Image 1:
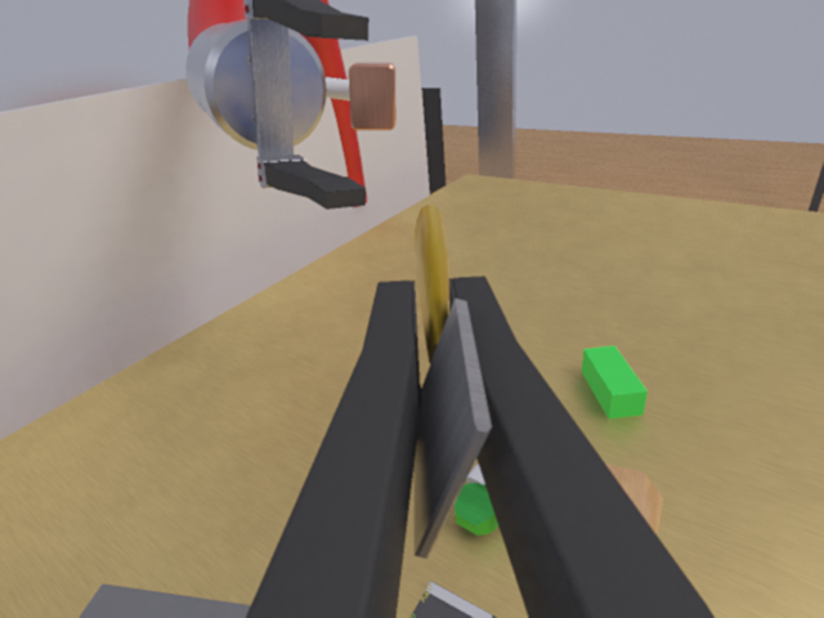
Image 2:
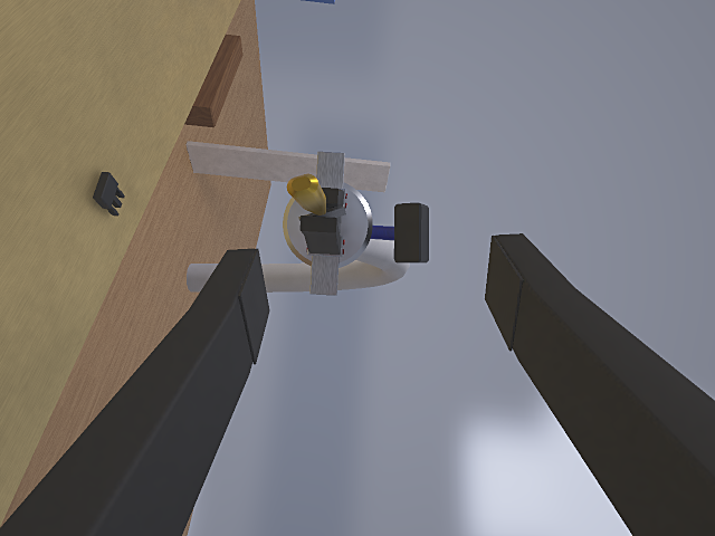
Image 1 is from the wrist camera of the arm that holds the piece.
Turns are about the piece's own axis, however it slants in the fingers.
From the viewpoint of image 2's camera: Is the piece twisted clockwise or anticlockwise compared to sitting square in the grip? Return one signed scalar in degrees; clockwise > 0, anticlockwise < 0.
-19.6
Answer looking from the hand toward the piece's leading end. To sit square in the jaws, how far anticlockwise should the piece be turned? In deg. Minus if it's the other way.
+19.6
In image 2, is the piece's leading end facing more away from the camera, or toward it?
Toward
